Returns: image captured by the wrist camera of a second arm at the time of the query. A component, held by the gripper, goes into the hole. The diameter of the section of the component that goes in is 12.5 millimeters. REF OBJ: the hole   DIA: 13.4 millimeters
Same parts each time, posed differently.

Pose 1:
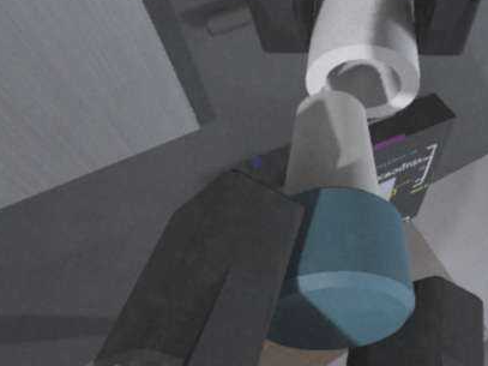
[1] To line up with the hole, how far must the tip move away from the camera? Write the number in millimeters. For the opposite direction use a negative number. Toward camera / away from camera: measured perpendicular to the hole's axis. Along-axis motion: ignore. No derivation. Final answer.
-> 1.7
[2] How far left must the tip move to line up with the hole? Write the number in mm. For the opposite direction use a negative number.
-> -5.1
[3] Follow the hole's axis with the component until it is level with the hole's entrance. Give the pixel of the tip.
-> [333, 77]

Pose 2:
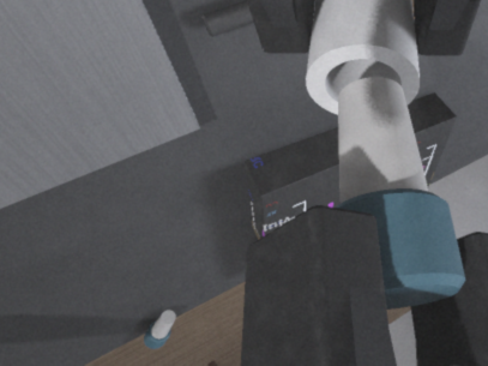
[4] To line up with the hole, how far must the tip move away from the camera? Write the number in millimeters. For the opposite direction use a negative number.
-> 1.5
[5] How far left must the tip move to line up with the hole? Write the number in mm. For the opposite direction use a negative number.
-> 1.3
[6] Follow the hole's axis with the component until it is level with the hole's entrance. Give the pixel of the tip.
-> [370, 79]

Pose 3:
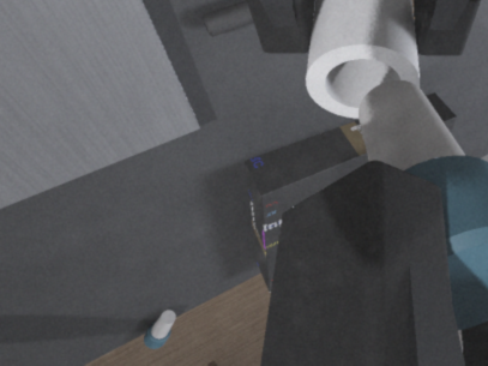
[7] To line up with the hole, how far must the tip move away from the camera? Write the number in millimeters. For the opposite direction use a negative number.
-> 3.1
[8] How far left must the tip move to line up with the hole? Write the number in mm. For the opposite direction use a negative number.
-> 4.8
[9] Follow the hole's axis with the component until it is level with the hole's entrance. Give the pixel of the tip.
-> [390, 73]

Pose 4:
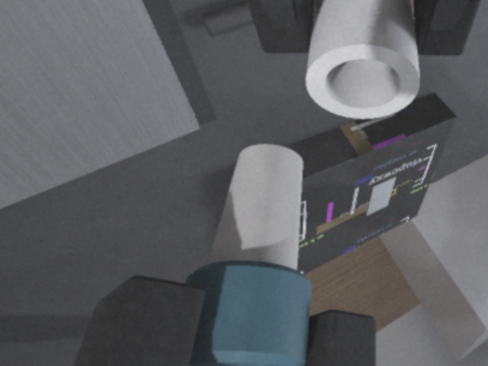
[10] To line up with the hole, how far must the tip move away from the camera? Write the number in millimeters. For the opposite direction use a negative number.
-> -10.9
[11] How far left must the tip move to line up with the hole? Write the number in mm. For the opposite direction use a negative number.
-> -14.7
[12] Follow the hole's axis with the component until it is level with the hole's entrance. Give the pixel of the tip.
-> [278, 114]

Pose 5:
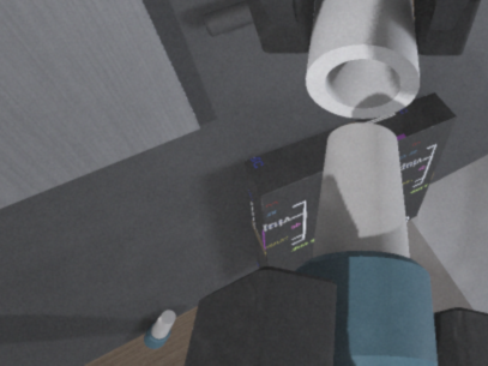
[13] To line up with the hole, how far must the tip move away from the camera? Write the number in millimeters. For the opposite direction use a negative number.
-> 0.0
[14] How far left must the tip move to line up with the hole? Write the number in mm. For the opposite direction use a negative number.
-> 0.0
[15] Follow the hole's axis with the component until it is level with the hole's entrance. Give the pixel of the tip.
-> [363, 85]
